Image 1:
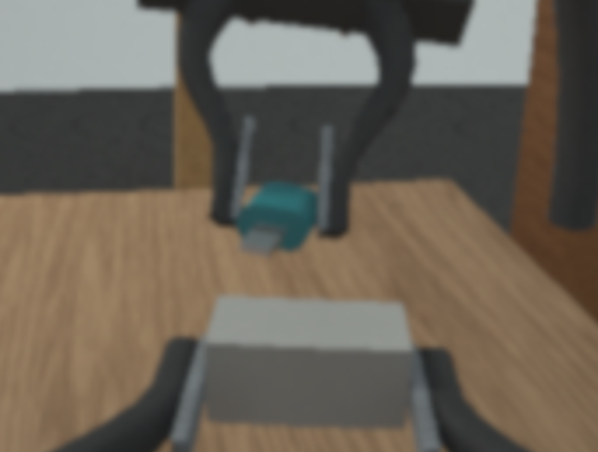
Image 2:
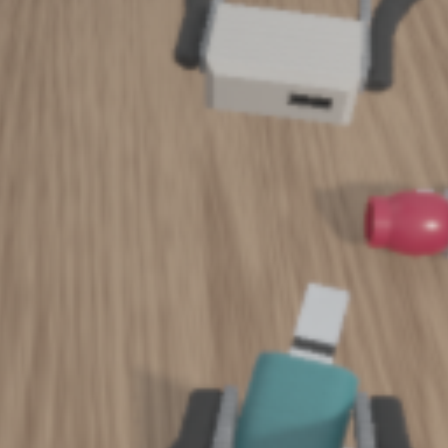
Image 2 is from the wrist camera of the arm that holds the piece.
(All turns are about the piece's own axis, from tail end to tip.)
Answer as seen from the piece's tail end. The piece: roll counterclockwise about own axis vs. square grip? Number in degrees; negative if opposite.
0
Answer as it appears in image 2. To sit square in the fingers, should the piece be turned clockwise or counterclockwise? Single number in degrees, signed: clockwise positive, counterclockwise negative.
0
